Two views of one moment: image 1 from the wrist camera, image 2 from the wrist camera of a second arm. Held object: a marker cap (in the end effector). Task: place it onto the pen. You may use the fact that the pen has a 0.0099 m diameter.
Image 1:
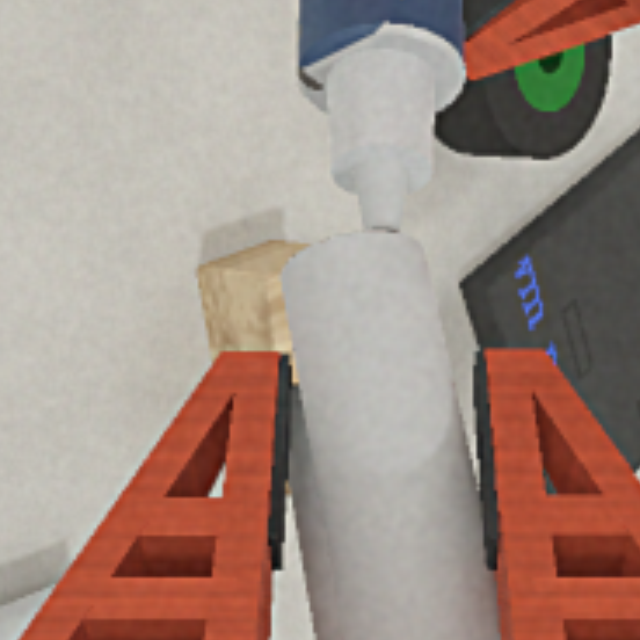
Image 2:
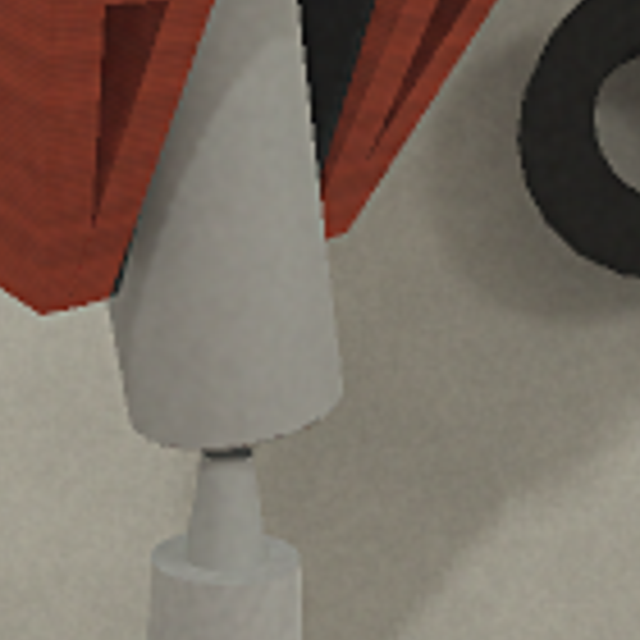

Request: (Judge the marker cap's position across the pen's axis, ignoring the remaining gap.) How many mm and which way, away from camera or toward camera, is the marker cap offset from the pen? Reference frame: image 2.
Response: 2.9 mm away from the camera.
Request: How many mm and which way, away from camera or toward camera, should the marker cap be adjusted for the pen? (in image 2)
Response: 2.9 mm toward the camera.
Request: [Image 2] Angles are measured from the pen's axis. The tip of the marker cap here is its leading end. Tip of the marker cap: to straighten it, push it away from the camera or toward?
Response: Toward
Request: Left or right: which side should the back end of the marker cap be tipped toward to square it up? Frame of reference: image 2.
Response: Right
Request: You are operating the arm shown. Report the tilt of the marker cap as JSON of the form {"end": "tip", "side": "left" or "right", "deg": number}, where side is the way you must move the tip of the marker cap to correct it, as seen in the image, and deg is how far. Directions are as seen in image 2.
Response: {"end": "tip", "side": "left", "deg": 9}
